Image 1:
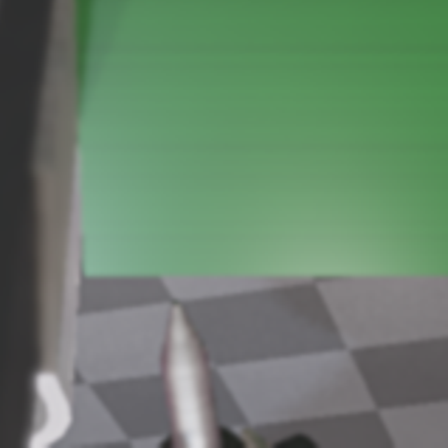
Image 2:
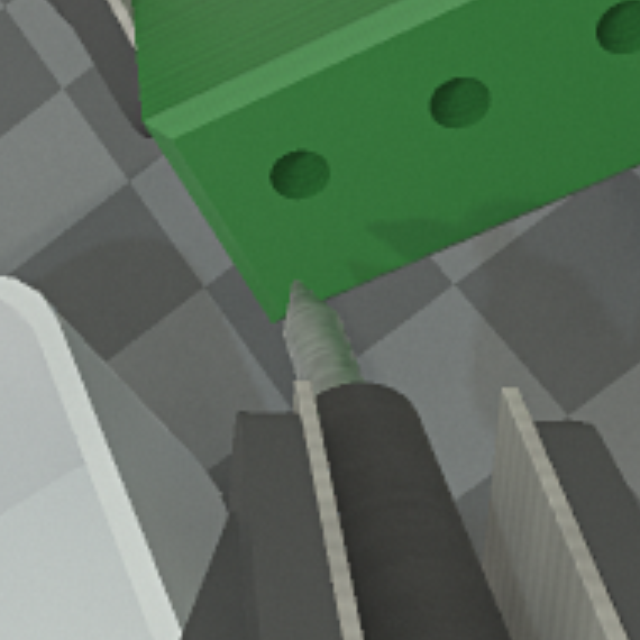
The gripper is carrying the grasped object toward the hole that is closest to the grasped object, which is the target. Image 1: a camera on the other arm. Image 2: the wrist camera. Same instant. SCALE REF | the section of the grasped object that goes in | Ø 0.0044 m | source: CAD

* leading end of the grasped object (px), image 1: (175, 302)
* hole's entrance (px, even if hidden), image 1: (199, 195)
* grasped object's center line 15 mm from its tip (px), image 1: (194, 423)
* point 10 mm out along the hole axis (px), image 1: (198, 279)
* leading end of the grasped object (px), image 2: (296, 283)
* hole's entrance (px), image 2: (300, 175)
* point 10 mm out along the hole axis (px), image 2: (314, 249)
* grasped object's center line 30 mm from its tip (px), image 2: (384, 529)
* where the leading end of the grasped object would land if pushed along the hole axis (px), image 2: (278, 185)
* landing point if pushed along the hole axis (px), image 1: (176, 195)
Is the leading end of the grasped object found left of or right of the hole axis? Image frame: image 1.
left
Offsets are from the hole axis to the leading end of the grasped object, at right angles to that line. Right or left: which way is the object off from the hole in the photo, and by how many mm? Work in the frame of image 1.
Left, 1.9 mm
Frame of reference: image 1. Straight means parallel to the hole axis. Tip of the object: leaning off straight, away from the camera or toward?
Away
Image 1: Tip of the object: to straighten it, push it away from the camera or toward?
Toward
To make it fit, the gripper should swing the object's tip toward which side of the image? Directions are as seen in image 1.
Right
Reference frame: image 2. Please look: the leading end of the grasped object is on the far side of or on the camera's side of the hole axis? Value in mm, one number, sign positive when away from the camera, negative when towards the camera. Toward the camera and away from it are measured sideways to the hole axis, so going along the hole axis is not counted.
0.6
